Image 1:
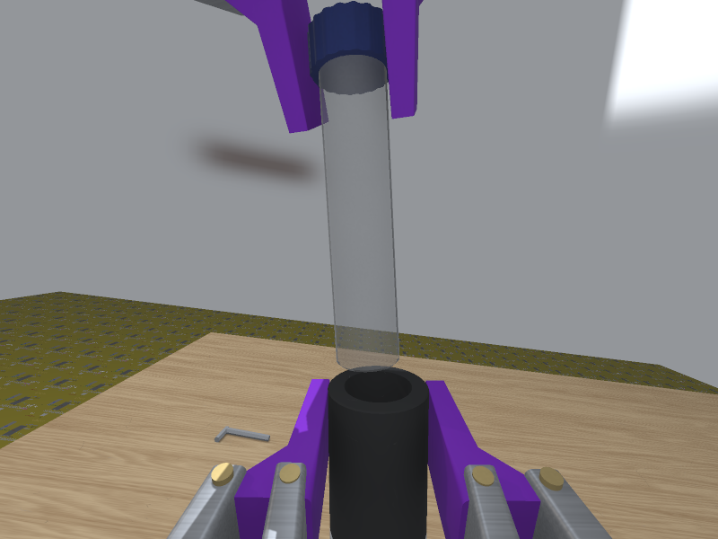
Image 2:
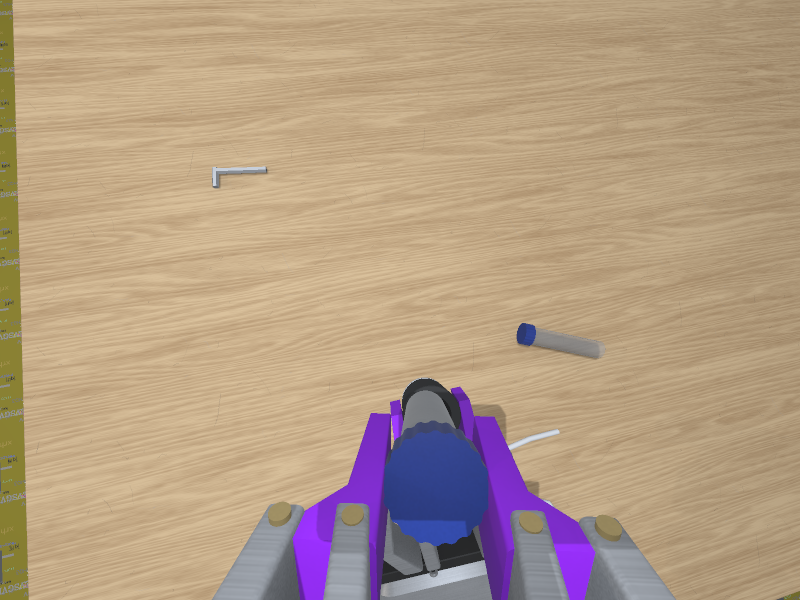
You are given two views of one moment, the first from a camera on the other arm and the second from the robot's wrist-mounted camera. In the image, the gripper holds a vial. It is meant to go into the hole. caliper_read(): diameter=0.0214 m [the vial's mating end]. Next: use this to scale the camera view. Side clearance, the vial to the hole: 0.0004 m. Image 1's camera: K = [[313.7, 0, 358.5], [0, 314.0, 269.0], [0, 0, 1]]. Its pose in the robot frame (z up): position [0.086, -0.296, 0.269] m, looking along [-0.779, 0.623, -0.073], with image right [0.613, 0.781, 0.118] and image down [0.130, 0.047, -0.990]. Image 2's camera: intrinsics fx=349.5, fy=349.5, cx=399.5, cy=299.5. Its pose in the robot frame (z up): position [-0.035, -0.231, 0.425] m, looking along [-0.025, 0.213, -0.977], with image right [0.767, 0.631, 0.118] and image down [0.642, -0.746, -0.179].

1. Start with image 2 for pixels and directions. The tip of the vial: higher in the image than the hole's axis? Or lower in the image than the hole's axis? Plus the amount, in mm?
4 mm higher
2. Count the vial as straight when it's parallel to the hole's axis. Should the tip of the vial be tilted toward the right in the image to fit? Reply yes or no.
no
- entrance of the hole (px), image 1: [377, 385]
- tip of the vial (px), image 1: [368, 360]
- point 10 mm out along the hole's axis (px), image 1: [377, 355]
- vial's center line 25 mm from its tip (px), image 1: [364, 287]
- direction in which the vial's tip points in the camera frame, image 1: [0.05, 0.99, 0.08]
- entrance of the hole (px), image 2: [431, 415]
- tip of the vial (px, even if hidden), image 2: [425, 410]
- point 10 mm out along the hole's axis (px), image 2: [433, 419]
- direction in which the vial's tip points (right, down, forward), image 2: [0.05, 0.13, 0.99]
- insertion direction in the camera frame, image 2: [0.00, 0.14, 0.99]
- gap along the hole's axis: 7 mm
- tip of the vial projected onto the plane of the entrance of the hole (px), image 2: [424, 408]
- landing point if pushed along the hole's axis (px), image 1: [368, 379]
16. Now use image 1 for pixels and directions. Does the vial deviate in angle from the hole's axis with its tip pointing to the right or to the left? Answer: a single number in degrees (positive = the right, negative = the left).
+3
